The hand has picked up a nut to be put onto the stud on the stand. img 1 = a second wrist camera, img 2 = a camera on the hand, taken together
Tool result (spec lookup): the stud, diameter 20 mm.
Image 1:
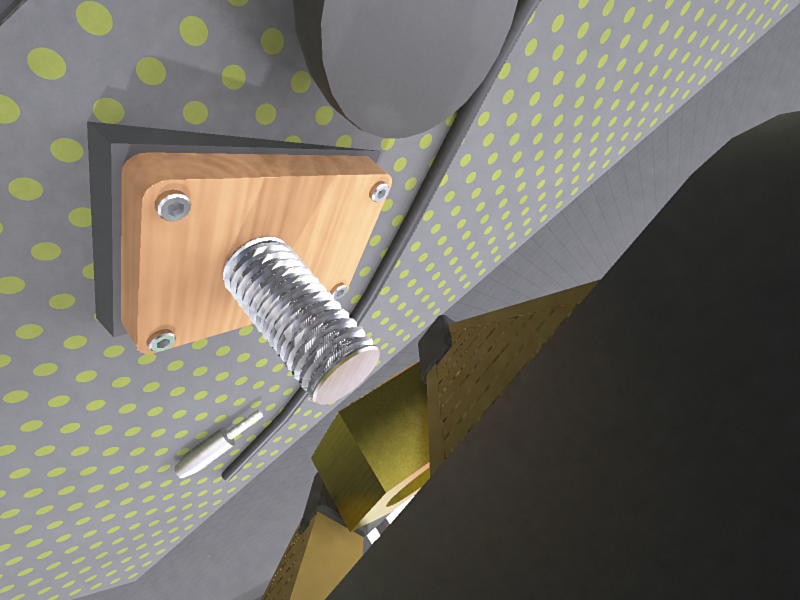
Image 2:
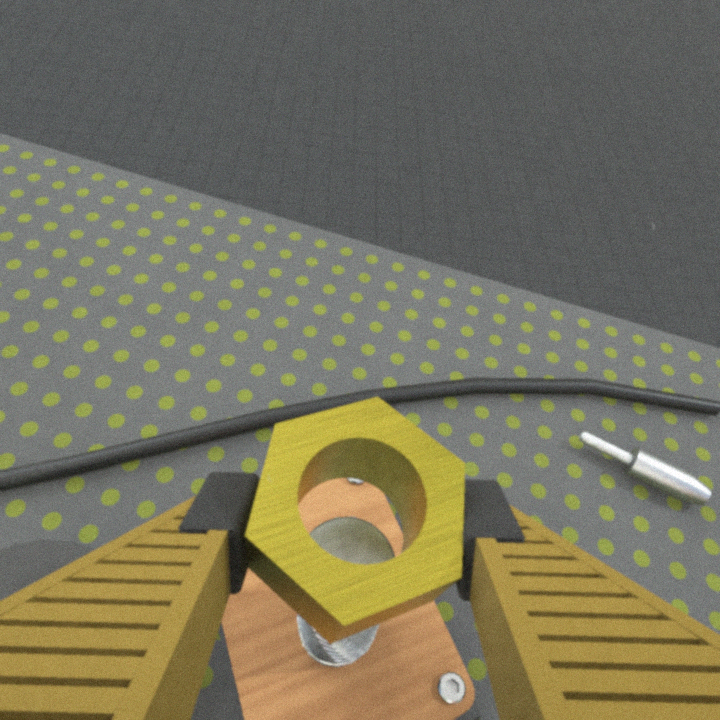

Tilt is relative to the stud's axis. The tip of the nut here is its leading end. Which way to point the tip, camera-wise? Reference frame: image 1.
Toward the camera.
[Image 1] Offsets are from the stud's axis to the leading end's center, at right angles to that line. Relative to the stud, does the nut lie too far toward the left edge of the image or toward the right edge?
It lies too far toward the right edge.
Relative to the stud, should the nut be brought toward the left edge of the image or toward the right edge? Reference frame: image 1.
It should be brought toward the left edge.
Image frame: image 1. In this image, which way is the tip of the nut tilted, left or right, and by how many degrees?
Right, 6 degrees
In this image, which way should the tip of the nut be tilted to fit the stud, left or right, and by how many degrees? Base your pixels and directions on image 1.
Left, 6 degrees
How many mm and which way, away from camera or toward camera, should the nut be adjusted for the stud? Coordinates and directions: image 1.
1 mm toward the camera.
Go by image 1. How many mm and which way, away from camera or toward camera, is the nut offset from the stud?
1 mm away from the camera.
